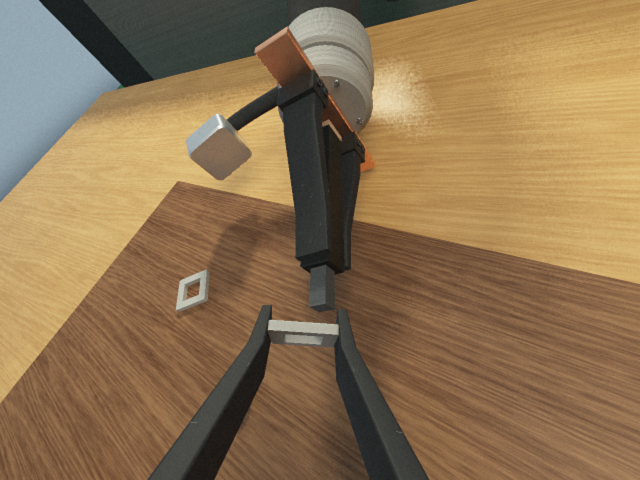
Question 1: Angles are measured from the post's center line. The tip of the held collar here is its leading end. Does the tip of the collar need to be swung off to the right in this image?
No.

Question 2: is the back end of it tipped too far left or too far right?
left

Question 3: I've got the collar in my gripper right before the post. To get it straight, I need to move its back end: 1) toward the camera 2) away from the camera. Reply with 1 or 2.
1

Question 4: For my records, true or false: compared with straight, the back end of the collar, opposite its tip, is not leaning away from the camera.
False

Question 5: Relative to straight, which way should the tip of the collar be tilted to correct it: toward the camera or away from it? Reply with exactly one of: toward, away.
away

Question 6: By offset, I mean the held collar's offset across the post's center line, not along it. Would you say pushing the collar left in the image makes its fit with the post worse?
Yes

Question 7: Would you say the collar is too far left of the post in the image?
Yes

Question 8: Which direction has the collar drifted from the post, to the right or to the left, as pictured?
It has drifted to the left.

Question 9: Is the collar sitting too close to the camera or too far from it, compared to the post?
Too close
